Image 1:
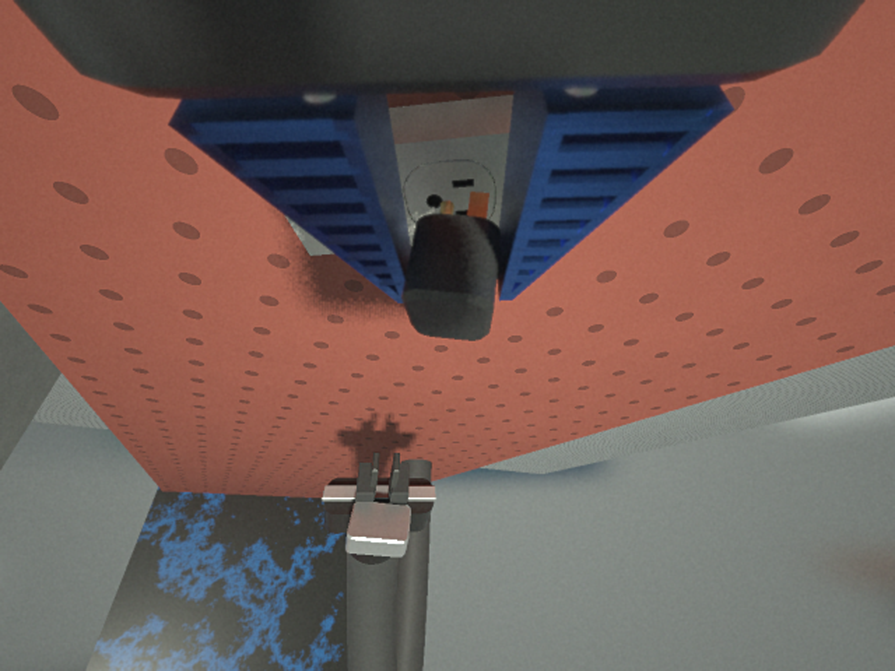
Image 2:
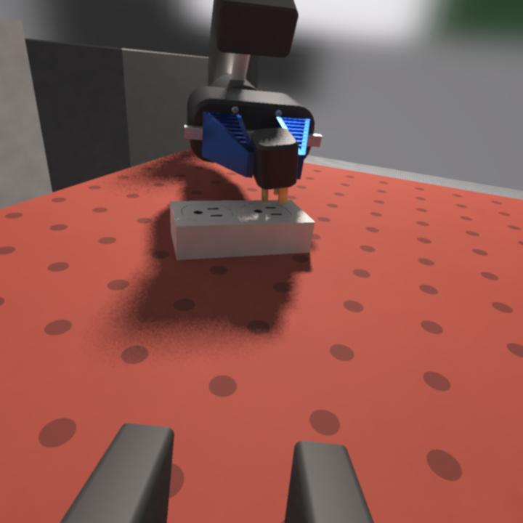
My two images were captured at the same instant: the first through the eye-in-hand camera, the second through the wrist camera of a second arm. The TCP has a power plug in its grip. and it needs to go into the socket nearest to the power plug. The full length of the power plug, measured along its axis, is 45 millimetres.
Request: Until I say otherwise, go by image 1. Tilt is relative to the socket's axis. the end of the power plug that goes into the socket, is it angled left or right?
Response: right
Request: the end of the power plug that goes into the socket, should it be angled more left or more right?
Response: left
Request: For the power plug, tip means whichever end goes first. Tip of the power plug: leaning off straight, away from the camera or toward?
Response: Toward
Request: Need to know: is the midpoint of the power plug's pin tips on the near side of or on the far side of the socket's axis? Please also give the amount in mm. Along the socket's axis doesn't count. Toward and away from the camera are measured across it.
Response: near side, 3 mm
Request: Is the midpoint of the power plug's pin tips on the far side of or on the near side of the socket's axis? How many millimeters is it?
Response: near side, 3 mm
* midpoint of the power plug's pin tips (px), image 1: [464, 205]
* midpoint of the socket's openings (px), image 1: [450, 200]
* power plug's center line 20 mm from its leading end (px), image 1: [457, 253]
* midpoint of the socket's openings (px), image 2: [266, 211]
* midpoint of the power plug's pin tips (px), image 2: [273, 199]
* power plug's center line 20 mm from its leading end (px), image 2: [273, 173]
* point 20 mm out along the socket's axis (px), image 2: [269, 182]
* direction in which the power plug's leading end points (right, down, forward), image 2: [0.01, 0.77, 0.64]
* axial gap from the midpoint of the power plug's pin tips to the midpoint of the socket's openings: 7 mm
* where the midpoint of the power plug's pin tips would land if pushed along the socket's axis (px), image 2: [272, 209]
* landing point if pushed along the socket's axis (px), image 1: [464, 192]
